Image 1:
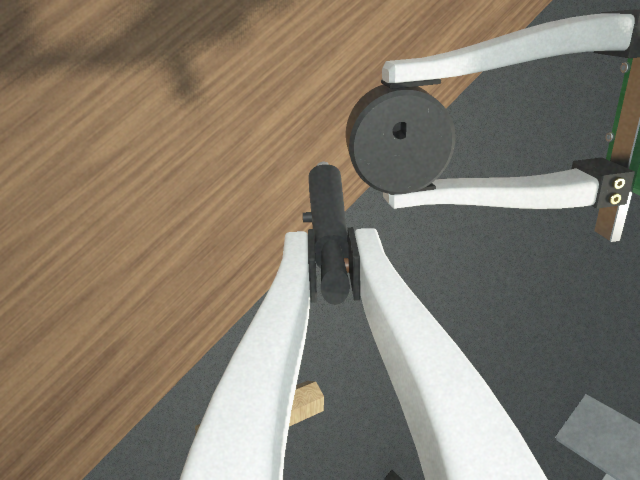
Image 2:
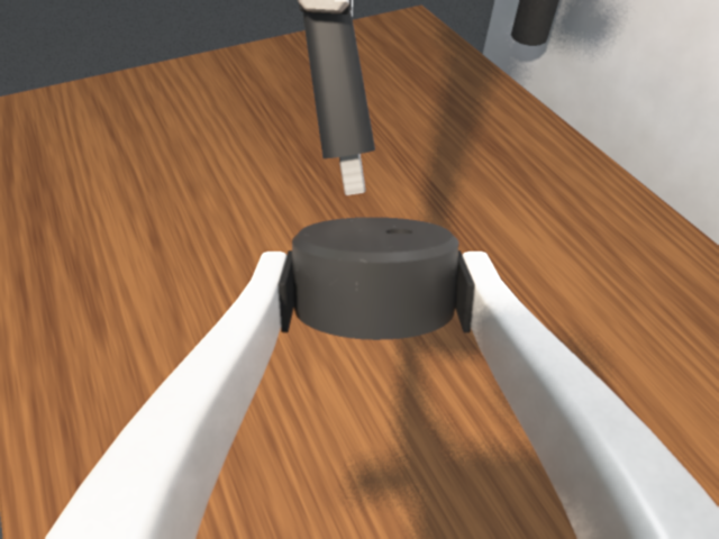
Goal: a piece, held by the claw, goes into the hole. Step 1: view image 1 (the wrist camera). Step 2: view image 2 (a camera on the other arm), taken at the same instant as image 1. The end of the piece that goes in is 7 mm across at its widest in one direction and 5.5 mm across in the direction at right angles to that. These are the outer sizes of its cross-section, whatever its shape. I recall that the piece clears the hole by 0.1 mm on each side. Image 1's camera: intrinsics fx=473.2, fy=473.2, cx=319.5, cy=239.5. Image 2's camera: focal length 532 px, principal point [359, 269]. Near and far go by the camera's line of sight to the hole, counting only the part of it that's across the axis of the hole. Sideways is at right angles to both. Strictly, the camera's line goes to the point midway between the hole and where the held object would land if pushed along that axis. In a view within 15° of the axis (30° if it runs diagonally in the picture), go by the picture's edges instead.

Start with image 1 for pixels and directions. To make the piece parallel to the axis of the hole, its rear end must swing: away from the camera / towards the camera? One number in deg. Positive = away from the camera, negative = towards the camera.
-9

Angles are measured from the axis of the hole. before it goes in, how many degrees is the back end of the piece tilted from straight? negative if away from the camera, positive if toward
-9°

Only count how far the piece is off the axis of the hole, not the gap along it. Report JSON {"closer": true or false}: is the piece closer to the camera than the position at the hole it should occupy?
{"closer": false}

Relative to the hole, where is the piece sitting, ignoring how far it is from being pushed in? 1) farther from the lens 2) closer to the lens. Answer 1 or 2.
1

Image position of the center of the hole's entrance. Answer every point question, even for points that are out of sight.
[401, 130]

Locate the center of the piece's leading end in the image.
[323, 168]

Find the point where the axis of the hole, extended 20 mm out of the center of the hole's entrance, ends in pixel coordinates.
[410, 144]

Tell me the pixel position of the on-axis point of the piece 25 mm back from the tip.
[326, 200]

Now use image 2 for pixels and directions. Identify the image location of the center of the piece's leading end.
[355, 192]

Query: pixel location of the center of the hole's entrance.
[399, 231]

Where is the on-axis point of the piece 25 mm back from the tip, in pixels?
[342, 114]

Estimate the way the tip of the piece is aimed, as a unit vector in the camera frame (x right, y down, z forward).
[0.15, 0.94, 0.30]

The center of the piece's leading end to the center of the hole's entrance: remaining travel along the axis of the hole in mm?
5 mm

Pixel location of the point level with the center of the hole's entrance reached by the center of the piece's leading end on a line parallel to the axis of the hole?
[355, 208]

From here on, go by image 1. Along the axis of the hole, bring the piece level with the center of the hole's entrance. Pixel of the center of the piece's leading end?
[323, 164]
